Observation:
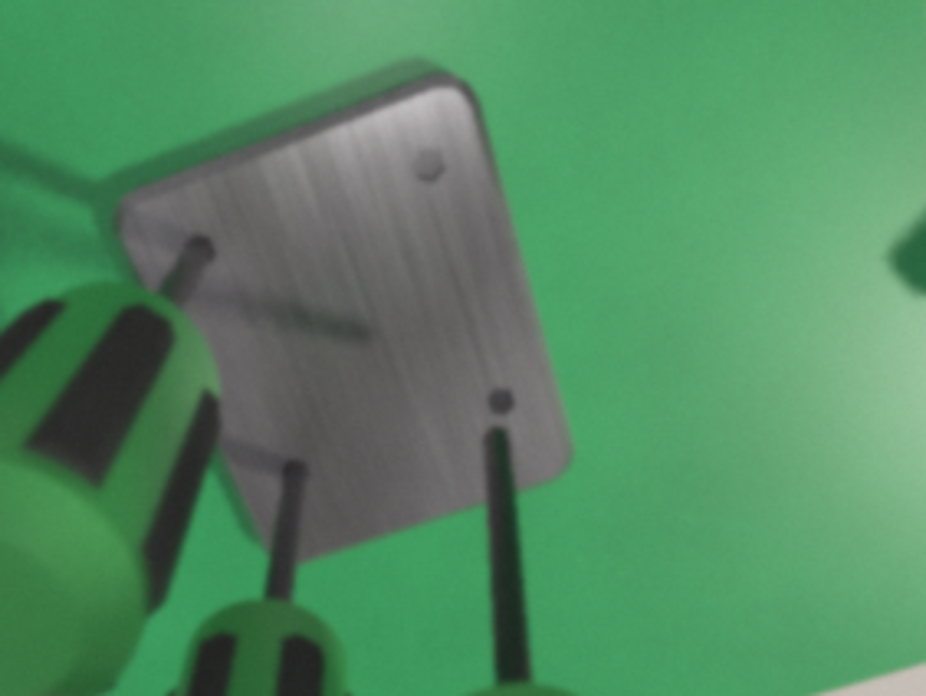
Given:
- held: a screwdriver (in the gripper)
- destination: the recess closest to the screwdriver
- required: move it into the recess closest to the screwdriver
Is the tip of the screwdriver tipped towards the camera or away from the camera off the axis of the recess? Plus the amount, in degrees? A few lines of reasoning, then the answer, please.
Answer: If it were straight, the screwdriver would be seen about 21° from end-on
It's seen about 26° from end-on
Its rear end leans 26 - 21 = 5° away from the camera, so its tip points towards the camera
=> 5° towards

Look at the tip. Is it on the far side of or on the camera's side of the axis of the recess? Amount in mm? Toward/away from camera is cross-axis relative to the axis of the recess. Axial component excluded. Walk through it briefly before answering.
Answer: Tip at (497, 437), recess at (501, 401)
Gap along the axis ≈ 22.0 mm
Pushed straight in, it lands at (481, 381)
Its miss has a component of 25.1 px towards the camera
Scale that way ≈ 7.03 px/mm
Offset = 25.1 / 7.03 = 3.6 mm
=> 3.6 mm to the camera's side

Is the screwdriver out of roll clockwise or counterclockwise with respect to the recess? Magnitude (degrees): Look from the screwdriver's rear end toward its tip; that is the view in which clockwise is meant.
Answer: Can't tell exactly from this view: somewhere between 11° clockwise and 21° counterclockwise. I'd look again from closer, or from another side.

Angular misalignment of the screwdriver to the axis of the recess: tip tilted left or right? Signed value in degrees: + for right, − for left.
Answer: 5

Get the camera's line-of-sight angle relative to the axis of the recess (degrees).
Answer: 19

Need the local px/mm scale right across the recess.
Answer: 7.2

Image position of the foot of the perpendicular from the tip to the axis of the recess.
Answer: (519, 459)

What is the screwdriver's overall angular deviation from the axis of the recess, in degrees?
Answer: 7
